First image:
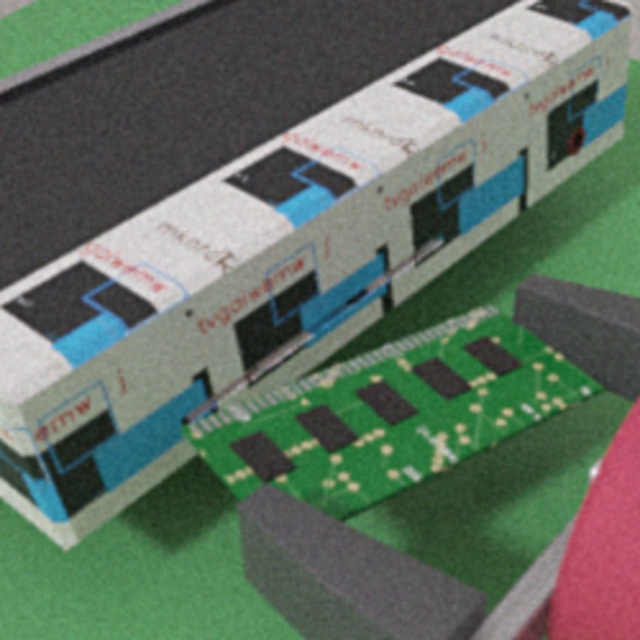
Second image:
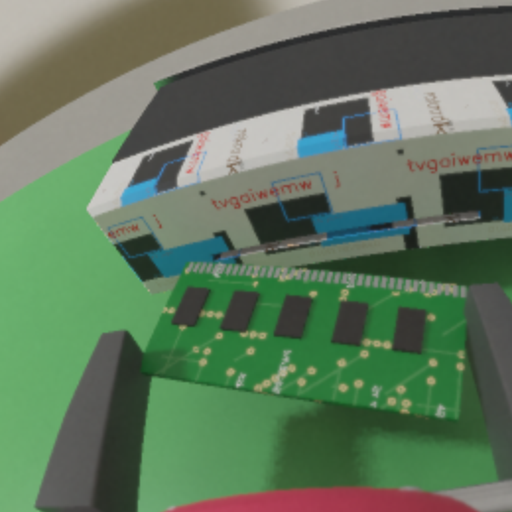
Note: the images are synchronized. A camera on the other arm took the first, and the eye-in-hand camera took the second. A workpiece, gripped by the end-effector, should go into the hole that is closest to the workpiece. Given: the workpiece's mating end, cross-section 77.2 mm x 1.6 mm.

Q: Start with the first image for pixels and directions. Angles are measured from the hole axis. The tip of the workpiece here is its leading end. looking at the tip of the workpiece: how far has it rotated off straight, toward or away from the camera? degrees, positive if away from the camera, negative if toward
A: +6°
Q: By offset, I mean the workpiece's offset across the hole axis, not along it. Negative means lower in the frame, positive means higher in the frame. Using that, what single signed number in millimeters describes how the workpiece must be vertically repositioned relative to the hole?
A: +4.7 mm
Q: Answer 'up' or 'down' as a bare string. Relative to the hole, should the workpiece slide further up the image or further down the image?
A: up
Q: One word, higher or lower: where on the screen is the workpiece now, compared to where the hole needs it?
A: lower
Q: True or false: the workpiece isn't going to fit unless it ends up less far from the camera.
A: False
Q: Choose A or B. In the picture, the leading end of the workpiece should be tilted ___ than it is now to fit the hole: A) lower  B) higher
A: A
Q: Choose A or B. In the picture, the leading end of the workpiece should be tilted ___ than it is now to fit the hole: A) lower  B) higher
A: A
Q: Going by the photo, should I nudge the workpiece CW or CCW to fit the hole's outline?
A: Nudge it 9° CCW.
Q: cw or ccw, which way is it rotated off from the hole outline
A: cw
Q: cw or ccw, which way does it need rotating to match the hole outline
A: ccw
